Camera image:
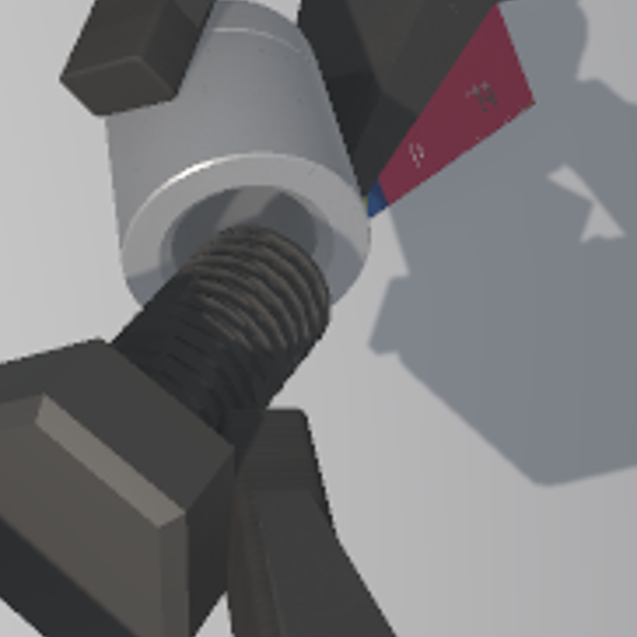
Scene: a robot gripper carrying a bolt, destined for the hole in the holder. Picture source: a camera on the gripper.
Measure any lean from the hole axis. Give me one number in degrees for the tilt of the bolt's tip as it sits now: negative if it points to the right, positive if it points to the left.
-31°

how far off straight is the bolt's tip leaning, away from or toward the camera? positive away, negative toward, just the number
+17°

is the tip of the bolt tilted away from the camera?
yes

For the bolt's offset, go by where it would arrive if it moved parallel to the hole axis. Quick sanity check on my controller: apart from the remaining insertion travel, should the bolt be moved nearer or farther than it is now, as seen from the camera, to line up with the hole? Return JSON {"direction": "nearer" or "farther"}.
{"direction": "farther"}

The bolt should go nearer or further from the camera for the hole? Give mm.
Further, 1.5 mm.

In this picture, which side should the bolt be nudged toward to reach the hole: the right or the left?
It should be nudged toward the left.
